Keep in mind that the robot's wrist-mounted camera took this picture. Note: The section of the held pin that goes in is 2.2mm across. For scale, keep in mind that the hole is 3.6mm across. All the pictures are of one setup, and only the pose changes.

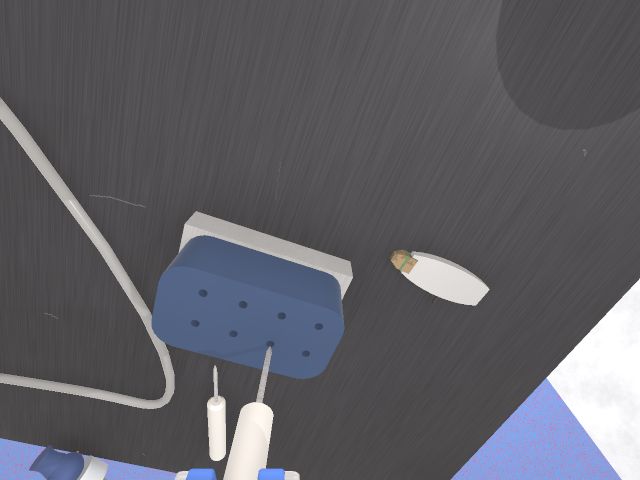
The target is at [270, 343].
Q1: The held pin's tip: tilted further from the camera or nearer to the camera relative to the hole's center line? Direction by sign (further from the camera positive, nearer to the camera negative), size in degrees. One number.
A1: 3
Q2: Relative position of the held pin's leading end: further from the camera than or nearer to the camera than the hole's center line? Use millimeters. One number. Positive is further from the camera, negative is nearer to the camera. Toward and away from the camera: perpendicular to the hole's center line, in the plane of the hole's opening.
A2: 1
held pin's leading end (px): [270, 346]

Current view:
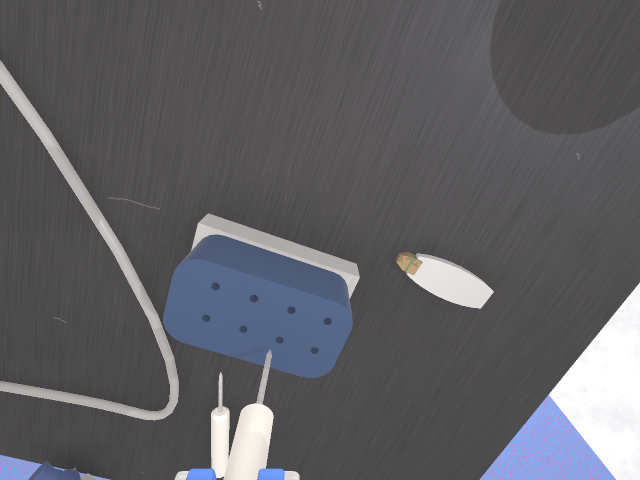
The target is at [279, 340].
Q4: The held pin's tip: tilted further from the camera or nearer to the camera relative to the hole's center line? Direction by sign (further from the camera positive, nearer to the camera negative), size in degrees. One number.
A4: 0
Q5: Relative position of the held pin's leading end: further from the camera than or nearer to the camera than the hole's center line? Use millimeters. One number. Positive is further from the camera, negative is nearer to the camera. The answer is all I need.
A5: 4
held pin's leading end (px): [270, 349]

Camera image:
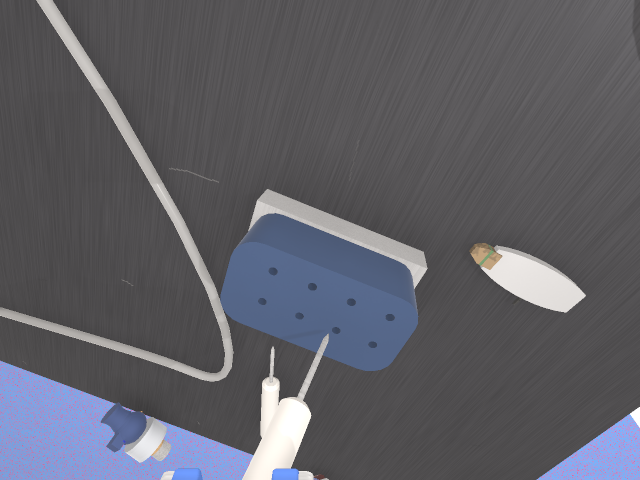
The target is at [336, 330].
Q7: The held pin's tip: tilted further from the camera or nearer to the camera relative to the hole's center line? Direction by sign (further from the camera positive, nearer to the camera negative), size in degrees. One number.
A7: -7
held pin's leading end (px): [328, 333]

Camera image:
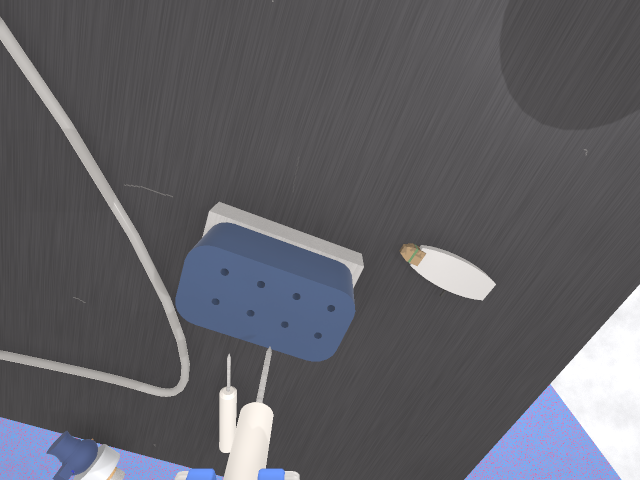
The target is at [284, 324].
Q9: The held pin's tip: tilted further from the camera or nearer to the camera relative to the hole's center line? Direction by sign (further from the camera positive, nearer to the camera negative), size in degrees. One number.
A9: 1
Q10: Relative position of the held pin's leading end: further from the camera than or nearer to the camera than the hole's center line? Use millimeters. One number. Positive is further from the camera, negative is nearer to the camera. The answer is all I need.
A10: 4
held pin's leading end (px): [270, 346]

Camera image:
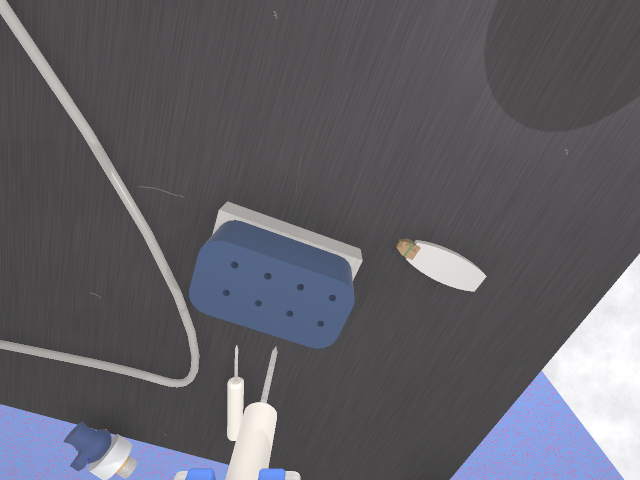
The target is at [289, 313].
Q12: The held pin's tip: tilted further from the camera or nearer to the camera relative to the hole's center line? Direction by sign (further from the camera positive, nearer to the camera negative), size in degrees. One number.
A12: 0
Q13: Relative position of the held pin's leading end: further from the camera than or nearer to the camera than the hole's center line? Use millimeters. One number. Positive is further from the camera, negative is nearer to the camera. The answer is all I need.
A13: 1
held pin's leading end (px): [276, 346]

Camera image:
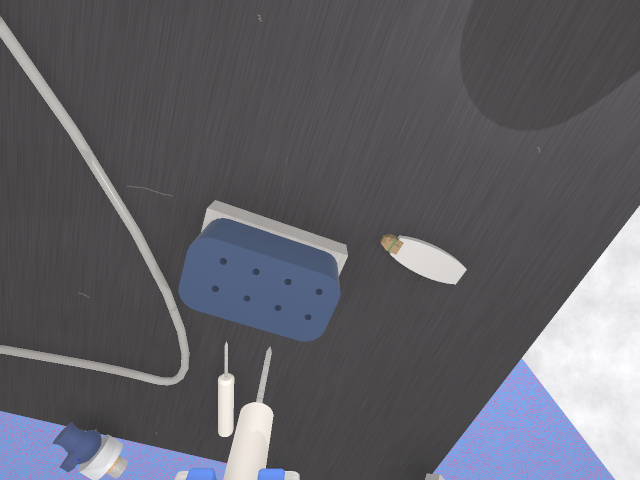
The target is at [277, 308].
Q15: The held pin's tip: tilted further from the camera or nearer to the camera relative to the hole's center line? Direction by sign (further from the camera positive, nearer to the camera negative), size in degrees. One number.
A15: 0
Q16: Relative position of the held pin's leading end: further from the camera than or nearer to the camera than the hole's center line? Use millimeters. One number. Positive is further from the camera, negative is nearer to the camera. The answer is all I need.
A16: 0
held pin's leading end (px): [270, 346]

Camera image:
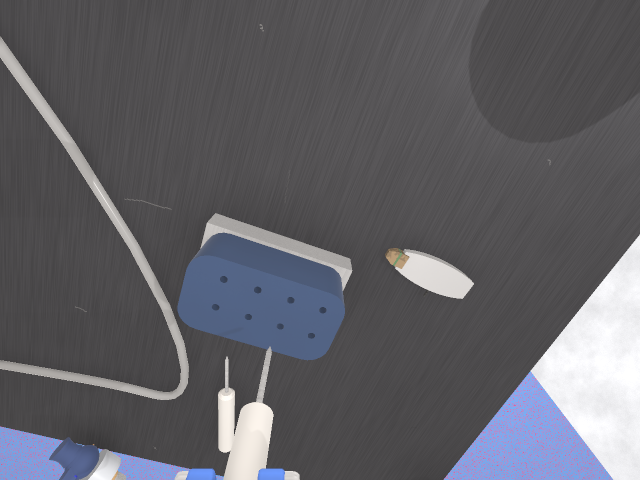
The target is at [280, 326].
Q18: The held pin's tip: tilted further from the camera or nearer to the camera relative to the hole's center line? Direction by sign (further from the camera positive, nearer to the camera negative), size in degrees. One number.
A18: 0
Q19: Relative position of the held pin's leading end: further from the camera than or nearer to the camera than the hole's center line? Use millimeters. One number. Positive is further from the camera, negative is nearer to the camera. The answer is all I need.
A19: -5
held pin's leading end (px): [270, 346]
